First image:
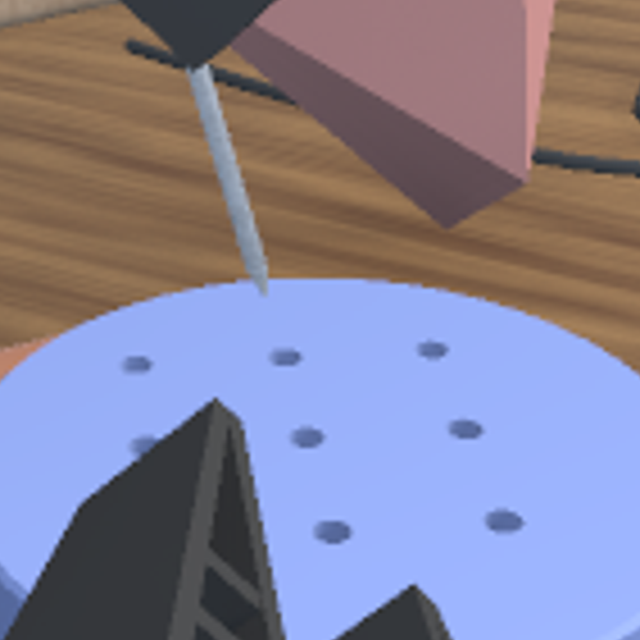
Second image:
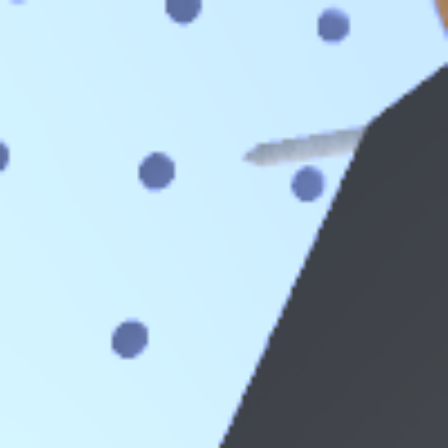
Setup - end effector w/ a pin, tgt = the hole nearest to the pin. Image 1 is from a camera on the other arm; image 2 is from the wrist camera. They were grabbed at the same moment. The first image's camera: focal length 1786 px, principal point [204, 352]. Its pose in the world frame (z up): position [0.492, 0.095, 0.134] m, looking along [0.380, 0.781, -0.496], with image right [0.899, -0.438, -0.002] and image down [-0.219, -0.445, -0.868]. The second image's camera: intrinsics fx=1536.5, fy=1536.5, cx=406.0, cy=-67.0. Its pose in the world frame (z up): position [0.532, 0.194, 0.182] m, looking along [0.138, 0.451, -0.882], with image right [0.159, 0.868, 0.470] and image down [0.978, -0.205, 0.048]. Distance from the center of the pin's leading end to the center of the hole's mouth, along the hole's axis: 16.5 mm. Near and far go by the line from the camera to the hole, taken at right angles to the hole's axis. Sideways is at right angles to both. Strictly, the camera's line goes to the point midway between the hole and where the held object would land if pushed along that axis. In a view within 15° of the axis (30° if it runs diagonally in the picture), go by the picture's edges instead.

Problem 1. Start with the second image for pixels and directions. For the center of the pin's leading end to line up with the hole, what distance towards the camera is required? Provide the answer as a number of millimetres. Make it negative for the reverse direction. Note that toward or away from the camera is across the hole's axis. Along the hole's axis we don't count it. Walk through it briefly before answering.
The second image: tip at [243, 158], hole at [157, 171]
The first image: tip at [265, 296], hole at [306, 437]
Let g be the gap along the axis, d the offset away from the second image's camera, and s the offset downward in the second image
s ≈ -5.1 mm
In the second image it looks 6.6 mm out along the axis: 0.37 g + 0.93 d + 0.04 s = 6.6
In the first image it looks 14.8 mm out along the axis: 0.84 g + 0.53 d - 0.1 s = 14.8
Solving: g = 16.6 mm, d = 0.7 mm
So: +0.7

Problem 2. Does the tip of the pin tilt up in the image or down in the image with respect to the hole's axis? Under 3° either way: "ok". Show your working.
Tip at [243, 158]
10 mm back along its center line: [300, 149]
If it were straight, that would be at [285, 178]
The difference has a component of 32.8 px up in the image
At about 11.11 px/mm, that's 32.8 / 11.11 = 3.0 mm
Its back end leans asin(3.0 / 10) = 17° that way, so its tip points down in the image
So: down

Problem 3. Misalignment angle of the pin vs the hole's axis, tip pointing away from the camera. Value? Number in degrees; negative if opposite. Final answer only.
-2
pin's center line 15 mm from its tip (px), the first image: [226, 165]
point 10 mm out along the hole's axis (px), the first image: [308, 358]
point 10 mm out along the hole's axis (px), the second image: [189, 189]
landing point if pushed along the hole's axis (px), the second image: [185, 130]
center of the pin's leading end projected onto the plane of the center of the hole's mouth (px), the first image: [263, 428]

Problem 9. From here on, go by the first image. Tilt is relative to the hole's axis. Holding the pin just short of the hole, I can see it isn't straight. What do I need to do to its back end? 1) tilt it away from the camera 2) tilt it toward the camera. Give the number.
2

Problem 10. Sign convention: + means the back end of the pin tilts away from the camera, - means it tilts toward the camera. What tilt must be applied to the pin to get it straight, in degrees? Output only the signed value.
-5

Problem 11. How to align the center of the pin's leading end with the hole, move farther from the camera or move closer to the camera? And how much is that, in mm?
1.7 mm closer

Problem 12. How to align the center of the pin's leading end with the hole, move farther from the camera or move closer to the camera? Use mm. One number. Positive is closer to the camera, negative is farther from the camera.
+1.7
